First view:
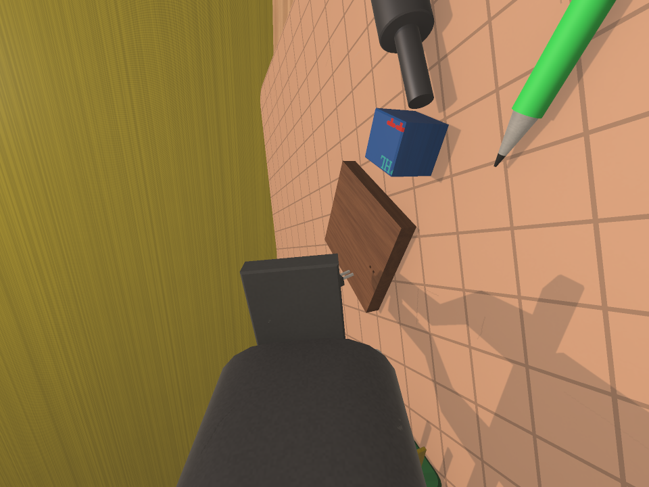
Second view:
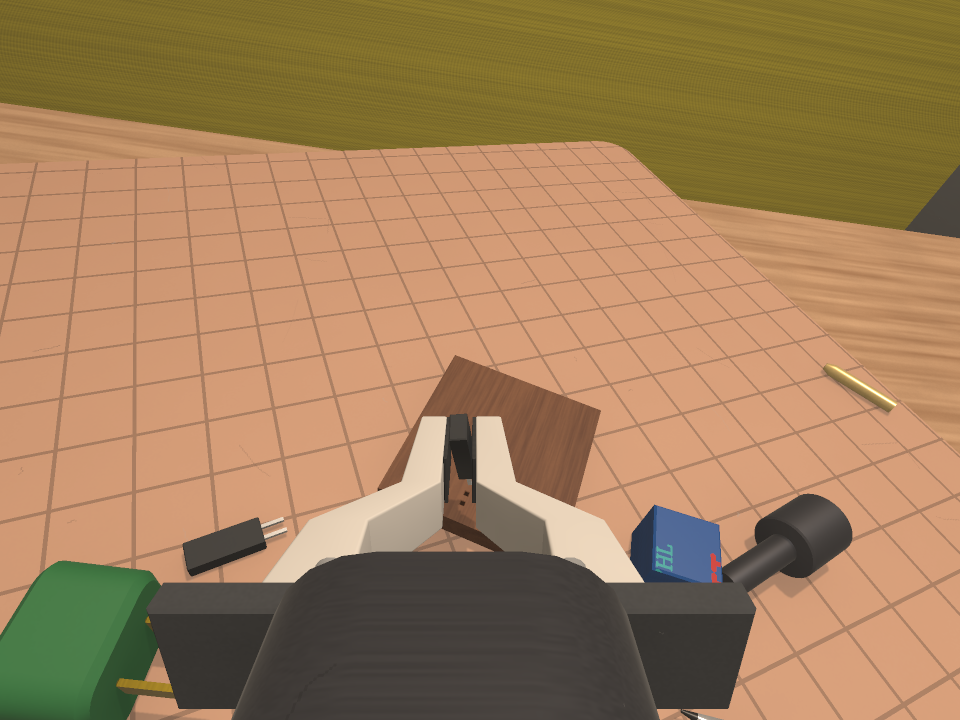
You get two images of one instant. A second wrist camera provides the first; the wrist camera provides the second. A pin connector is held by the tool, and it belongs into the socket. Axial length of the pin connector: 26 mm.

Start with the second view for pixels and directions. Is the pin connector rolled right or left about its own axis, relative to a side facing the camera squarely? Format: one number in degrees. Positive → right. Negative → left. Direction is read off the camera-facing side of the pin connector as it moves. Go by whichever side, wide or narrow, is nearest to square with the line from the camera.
-12

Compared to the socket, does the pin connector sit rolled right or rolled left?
Right

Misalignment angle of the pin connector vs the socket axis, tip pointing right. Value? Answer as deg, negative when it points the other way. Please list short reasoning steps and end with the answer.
Tip at [470, 478]
20 mm back along its center line: [461, 439]
If it were straight, that would be at [480, 437]
The difference has a component of 18.7 px left
At about 3.84 px/mm, that's 18.7 / 3.84 = 4.9 mm
Its tail end leans asin(4.9 / 20) = 14° that way, so its tip points right
Answer: 14

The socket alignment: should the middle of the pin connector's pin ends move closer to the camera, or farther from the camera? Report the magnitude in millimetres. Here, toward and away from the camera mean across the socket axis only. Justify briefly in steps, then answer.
The second view: tip at [470, 478], socket at [464, 498]
The first view: tip at [351, 272], socket at [371, 269]
Let g be the gap along the axis, d the offset away from the second view's camera, and s the offset to the right in the second view
s ≈ 0.0 mm
In the second view it looks 5.8 mm out along the axis: 0.5 g + 0.87 d = 5.8
In the first view it looks 9.9 mm out along the axis: 0.86 g + 0.38 d - 0.34 s = 9.9
Solving: g = 11.5 mm, d = 0.1 mm
Answer: 0.1 mm closer

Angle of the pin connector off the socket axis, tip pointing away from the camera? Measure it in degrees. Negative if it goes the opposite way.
5
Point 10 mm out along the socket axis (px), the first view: [354, 272]
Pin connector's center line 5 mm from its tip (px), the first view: [342, 276]
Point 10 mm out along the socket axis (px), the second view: [469, 481]
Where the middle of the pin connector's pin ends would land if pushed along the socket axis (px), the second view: [464, 497]
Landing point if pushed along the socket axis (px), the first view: [371, 269]

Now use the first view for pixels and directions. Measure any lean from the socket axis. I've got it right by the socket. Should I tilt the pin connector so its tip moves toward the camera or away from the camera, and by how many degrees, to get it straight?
Tip away from the camera, 6°

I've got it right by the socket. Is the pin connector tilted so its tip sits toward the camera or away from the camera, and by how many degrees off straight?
Tip toward the camera, 6°
